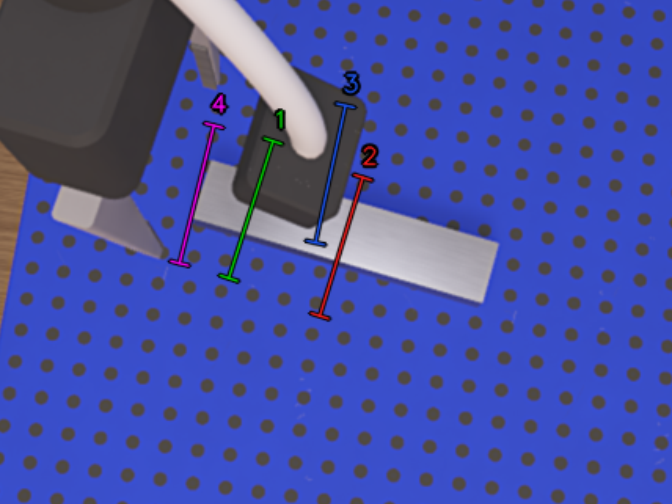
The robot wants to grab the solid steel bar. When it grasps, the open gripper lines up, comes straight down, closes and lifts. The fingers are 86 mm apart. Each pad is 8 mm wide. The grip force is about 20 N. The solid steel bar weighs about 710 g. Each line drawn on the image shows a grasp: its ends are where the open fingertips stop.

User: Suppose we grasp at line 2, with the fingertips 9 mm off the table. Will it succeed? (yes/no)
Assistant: yes
